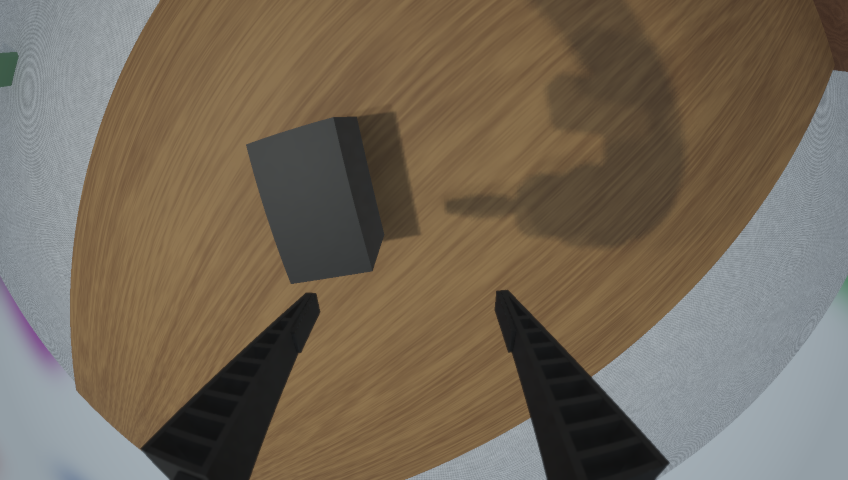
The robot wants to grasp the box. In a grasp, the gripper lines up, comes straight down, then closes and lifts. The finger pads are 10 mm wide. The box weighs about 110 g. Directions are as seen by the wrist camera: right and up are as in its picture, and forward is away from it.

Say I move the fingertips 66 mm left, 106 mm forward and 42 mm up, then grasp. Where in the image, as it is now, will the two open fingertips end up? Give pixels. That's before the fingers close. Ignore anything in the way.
(283, 222) and (376, 218)

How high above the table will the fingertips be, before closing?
31 mm

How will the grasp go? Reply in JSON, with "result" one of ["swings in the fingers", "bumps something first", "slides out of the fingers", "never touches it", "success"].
{"result": "success"}

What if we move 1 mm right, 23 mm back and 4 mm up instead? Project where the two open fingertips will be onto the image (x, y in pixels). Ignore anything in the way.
(300, 302) and (511, 299)

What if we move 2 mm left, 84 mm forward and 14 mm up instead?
(353, 259) and (465, 257)

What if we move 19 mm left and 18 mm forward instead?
(293, 294) and (446, 294)

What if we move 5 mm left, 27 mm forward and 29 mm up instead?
(325, 237) and (474, 233)

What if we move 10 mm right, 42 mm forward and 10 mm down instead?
(359, 307) and (495, 304)

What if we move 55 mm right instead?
(444, 304) and (605, 294)

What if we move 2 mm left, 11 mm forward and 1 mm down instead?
(321, 300) and (484, 298)
